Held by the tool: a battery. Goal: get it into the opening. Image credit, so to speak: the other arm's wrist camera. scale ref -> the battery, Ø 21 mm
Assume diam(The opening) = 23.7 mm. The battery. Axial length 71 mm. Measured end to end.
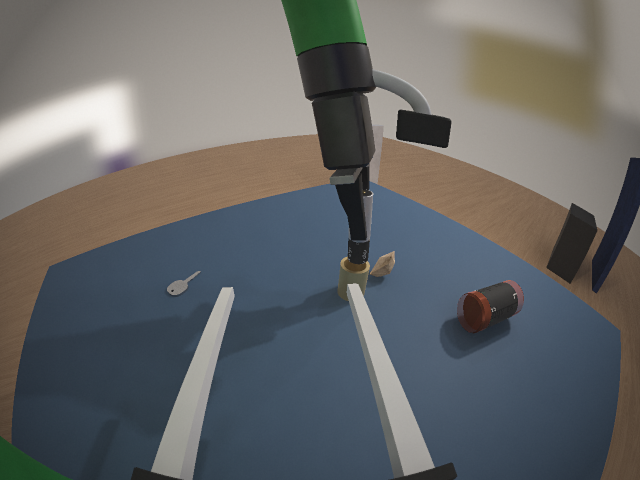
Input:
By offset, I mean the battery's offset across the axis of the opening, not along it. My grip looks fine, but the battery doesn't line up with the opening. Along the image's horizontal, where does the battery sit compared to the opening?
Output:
To the right of it.
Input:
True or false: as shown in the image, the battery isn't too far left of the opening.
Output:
True
